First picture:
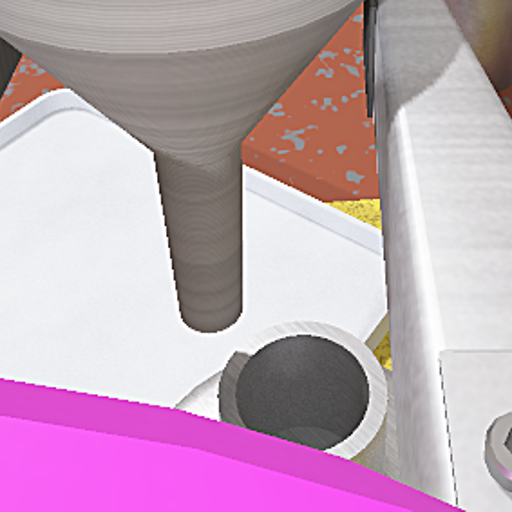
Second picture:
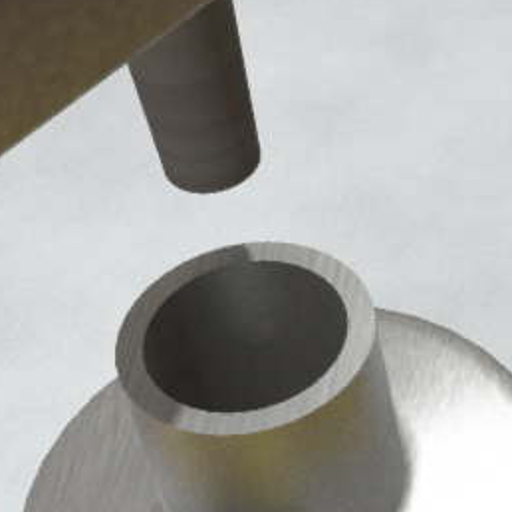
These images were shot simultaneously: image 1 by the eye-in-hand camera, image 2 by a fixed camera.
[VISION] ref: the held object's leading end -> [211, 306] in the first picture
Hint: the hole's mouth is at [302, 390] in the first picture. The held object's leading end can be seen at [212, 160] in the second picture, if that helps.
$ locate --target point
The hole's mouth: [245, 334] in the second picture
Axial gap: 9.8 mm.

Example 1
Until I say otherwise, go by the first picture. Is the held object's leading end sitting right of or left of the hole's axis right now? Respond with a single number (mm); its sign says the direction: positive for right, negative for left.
-14

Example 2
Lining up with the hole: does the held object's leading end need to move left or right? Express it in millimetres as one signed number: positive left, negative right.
-14

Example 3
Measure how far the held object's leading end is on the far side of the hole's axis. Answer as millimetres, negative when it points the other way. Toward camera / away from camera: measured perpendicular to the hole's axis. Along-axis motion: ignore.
10

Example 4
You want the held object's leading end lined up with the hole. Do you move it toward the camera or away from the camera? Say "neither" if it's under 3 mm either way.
Toward
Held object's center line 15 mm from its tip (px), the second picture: [184, 53]
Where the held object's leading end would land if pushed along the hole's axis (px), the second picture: [229, 224]
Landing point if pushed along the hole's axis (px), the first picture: [215, 347]
